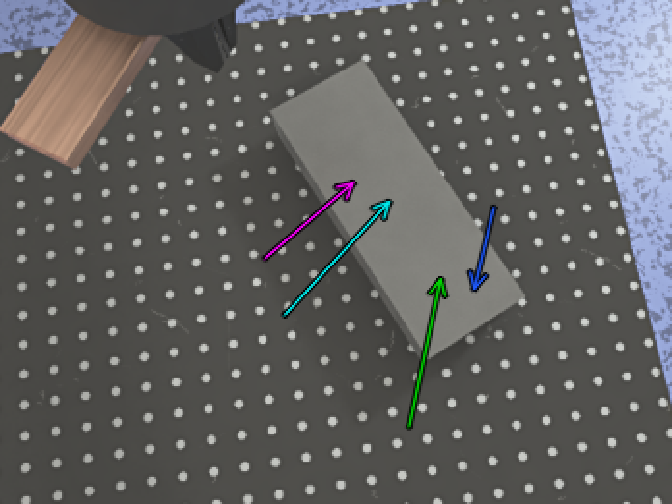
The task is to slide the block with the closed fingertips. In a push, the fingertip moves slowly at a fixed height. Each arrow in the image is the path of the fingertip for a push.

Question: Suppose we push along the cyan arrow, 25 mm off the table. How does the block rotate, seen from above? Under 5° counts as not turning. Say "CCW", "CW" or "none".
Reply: none
